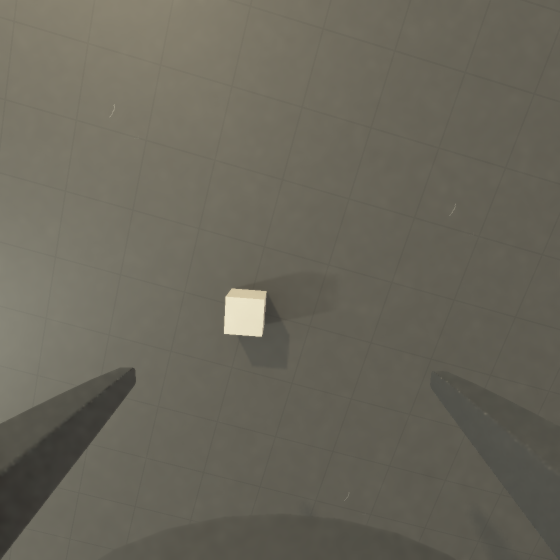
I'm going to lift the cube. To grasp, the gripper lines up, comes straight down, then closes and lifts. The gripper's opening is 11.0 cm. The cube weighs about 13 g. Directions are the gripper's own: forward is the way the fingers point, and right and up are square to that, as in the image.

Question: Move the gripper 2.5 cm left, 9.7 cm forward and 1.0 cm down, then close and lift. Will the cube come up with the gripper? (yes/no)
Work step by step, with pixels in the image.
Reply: Open fingertips: [163, 320] and [327, 322]
Their height above the table: 1.3 cm
Way in: clear.
The fingers overlap it by 1.2 cm from their tips.
Width at the pads: 2.4 cm
Once gripped, the pads press on it head-on.
Weight: about 13 g
Center of mass: [246, 311], 0.7 cm horizontally from the middle of where it's gripped
The pads can hold that.
Answer: yes

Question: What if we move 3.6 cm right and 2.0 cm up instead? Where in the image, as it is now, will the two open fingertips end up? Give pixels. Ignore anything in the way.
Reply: [230, 324] and [536, 327]
